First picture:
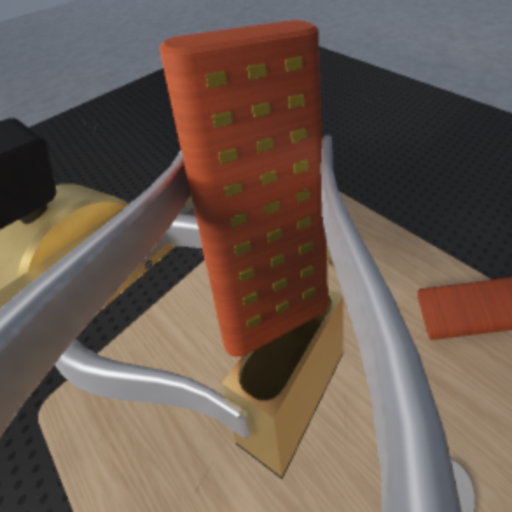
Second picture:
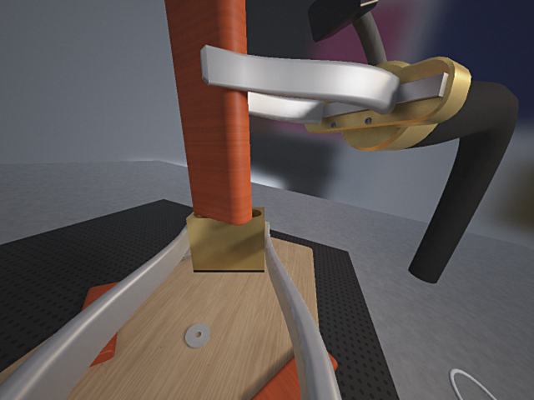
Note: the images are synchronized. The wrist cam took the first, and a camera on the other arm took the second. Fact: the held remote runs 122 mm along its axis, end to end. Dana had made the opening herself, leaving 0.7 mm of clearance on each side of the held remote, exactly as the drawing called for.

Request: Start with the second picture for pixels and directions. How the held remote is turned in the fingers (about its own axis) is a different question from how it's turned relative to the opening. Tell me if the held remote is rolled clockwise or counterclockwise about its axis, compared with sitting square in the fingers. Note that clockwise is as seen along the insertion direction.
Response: Counterclockwise
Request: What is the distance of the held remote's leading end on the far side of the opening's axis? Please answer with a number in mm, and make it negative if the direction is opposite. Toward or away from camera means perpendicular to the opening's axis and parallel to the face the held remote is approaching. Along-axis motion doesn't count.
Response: -7
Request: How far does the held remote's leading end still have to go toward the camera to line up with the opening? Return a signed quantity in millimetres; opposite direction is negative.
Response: -7
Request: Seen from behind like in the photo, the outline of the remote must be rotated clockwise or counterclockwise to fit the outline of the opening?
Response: counterclockwise
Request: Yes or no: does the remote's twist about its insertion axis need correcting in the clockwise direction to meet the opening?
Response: No
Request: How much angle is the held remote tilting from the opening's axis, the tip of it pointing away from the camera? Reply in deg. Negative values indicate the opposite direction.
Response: 1
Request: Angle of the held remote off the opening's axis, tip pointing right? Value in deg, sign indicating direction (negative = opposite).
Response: 1
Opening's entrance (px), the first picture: [288, 334]
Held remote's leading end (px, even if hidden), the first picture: [277, 318]
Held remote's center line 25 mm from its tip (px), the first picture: [272, 275]
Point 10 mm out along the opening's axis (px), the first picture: [287, 318]
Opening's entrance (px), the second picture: [228, 212]
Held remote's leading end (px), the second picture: [221, 215]
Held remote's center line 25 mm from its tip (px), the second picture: [218, 179]
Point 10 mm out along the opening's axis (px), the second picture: [227, 198]
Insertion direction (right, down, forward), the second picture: [0.00, 0.96, 0.29]
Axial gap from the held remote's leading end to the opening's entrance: 0 mm
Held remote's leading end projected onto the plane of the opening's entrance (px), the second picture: [221, 216]
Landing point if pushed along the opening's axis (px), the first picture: [277, 319]
